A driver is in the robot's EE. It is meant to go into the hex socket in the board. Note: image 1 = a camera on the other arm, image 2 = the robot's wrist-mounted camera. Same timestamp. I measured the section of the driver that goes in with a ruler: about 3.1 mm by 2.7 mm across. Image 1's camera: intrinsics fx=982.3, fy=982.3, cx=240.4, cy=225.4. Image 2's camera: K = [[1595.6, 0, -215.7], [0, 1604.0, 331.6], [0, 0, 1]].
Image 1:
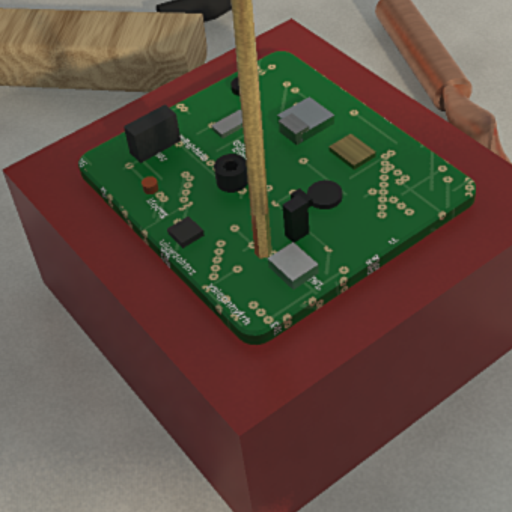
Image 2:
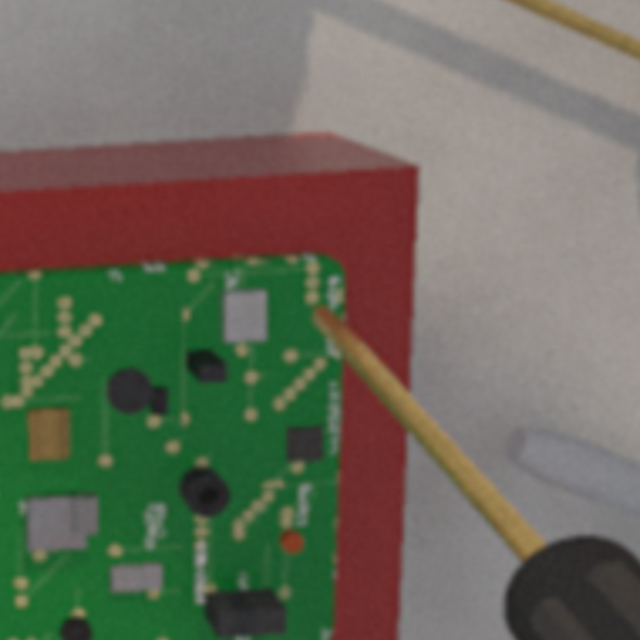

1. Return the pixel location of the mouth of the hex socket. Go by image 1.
(230, 164)
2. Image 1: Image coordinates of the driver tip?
(263, 253)
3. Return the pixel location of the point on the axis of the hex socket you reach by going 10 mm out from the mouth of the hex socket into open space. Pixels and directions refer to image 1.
(225, 128)
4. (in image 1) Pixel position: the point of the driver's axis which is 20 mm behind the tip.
(255, 164)
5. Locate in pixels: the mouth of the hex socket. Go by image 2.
(208, 496)
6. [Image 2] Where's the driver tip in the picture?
(321, 314)
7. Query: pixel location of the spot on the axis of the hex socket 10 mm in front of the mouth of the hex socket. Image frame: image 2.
(227, 520)
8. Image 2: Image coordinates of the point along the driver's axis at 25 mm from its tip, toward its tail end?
(374, 374)
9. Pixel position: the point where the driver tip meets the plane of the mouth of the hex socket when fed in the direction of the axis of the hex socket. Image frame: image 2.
(302, 301)
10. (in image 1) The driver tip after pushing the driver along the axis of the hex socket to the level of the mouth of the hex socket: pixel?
(266, 282)
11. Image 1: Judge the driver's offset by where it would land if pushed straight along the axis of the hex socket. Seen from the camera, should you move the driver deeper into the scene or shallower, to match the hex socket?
Deeper
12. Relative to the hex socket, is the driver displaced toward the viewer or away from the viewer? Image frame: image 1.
Toward the viewer
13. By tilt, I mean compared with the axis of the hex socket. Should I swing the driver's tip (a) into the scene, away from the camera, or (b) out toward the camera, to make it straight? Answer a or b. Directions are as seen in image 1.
a
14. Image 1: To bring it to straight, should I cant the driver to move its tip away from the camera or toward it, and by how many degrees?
Tip away from the camera, 5°
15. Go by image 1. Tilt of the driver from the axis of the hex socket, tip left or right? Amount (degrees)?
1° left
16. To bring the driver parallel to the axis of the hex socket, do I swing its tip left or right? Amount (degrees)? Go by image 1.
1° right
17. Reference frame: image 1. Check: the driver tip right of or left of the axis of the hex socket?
Right
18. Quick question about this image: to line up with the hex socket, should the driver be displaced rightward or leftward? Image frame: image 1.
It should be displaced leftward.
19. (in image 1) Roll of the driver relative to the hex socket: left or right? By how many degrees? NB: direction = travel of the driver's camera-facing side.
Hard to tell from this view: somewhere between 9° left and 27° right. I'd look again from closer, or from another side.
